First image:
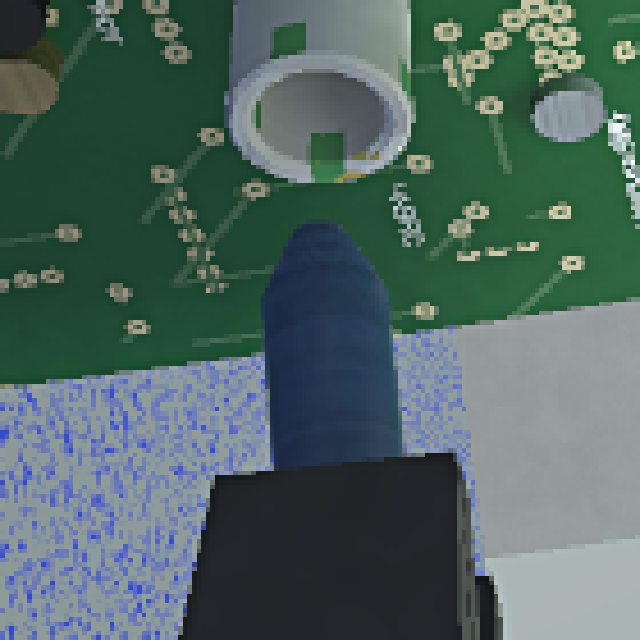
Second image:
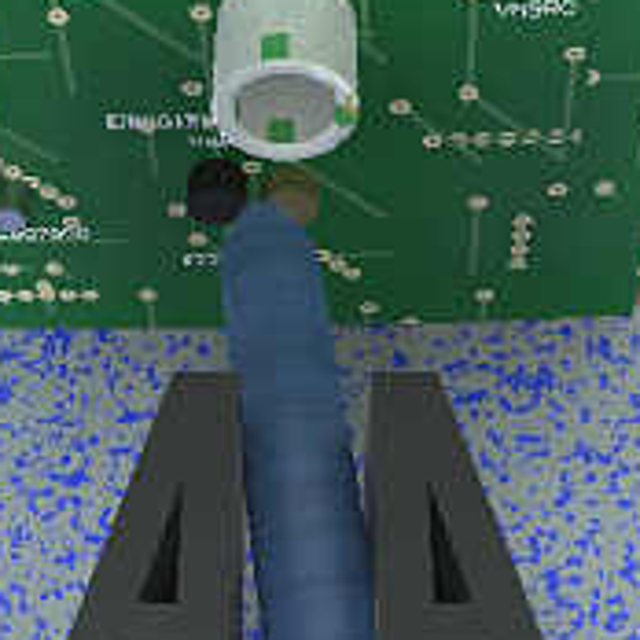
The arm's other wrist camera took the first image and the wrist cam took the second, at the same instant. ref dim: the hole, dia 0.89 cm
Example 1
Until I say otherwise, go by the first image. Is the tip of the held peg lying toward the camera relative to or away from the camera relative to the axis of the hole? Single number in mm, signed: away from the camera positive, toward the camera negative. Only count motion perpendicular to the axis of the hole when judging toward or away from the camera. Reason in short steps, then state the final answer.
The first image: tip at [319, 237], hole at [319, 124]
The second image: tip at [262, 215], hole at [285, 114]
Let g be the gap along the axis, d the offset away from the first image's camera, and s the offset to the right in the first image
s ≈ 0.2 mm
In the first image it looks 7.0 mm out along the axis: 0.72 g + 0.7 d = 7.0
In the second image it looks -1.7 mm across the axis (right is positive): 0.98 d + 0.21 s = -1.7
Solving: g = 11.5 mm, d = -1.8 mm
Final answer: -1.8
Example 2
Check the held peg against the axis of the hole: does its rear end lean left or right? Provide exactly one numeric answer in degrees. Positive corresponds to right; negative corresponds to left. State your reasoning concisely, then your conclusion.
Tip at [319, 237]
10 mm back along its center line: [331, 375]
If it were straight, that would be at [316, 365]
The difference has a component of 15.4 px right
At about 16.97 px/mm, that's 15.4 / 16.97 = 0.9 mm
Its rear end leans asin(0.9 / 10) = 5° that way, so its tip points left
Final answer: 5
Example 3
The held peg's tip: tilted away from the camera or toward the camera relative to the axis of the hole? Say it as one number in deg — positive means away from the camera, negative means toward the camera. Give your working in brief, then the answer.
Tip at [319, 237]
10 mm back along its center line: [331, 375]
If it were straight, that would be at [316, 365]
The difference has a component of 10.6 px away from the camera
At about 10.09 px/mm, that's 10.6 / 10.09 = 1.1 mm
Its rear end leans asin(1.1 / 10) = 6° that way, so its tip points toward the camera
Final answer: -6
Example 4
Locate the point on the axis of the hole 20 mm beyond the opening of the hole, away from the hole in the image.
[313, 362]
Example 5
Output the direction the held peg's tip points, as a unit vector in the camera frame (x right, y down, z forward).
[-0.09, -0.77, 0.63]
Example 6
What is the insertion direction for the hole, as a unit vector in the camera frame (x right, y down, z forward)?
[0.00, -0.70, 0.71]
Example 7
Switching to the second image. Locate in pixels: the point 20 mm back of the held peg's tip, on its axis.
[291, 418]
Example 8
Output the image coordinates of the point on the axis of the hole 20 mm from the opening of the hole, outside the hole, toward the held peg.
[282, 304]
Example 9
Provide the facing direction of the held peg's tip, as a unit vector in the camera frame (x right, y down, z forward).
[-0.12, -0.65, 0.75]
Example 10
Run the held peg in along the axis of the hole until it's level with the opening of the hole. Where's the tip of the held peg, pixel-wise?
[264, 109]
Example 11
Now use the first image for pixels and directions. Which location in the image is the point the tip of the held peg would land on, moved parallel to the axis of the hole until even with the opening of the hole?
[322, 105]
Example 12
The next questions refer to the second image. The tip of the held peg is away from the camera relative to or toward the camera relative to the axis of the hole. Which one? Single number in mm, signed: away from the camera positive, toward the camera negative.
-0.5
